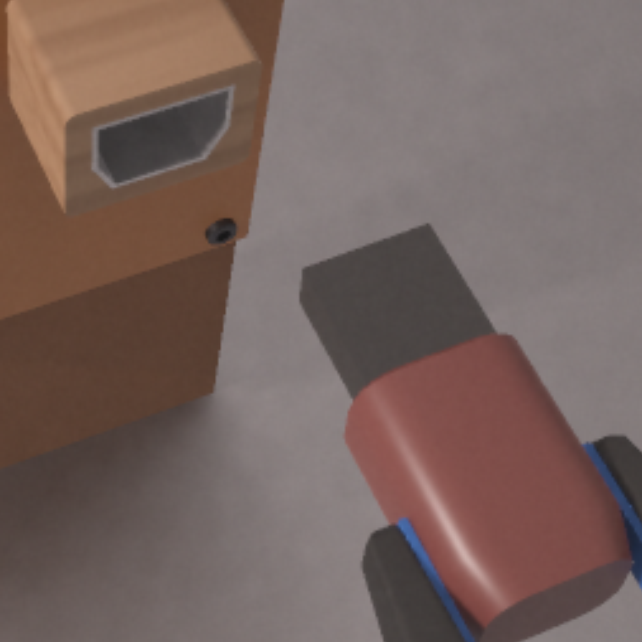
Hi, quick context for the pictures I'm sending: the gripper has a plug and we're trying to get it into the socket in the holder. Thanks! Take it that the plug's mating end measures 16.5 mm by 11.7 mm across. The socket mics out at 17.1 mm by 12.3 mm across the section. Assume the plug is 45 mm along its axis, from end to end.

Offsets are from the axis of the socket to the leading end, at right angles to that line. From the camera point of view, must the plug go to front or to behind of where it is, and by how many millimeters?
To front, 8.3 mm

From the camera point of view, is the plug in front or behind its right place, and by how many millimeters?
Behind, 8.3 mm

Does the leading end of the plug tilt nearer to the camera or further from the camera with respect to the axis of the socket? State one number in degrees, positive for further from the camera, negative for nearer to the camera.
+1

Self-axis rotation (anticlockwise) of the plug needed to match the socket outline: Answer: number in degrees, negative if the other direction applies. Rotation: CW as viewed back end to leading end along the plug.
-3

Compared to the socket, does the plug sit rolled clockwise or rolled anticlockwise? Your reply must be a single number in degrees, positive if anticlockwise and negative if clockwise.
+3

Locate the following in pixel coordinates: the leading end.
(361, 271)

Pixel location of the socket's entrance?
(161, 140)

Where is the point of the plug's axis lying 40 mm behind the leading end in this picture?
(529, 562)

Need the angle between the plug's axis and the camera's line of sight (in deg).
63°

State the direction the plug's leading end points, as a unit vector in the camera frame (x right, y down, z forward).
[-0.39, -0.74, 0.55]

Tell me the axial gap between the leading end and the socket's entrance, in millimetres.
24.5 mm

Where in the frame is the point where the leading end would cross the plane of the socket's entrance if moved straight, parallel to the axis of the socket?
(273, 119)

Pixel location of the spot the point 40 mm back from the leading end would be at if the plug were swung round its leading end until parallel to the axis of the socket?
(530, 564)
